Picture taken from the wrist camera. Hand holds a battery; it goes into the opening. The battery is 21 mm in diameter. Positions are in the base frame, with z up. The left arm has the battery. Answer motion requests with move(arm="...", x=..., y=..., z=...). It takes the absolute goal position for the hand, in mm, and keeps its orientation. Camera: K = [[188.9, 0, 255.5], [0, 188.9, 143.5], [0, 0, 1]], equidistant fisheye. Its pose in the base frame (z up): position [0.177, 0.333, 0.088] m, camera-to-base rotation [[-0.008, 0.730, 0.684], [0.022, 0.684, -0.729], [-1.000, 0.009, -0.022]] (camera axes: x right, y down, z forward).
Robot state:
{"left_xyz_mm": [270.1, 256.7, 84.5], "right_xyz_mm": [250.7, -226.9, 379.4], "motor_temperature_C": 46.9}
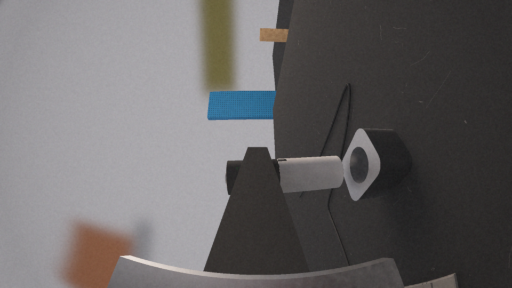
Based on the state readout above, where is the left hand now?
[270.1, 256.7, 84.5]
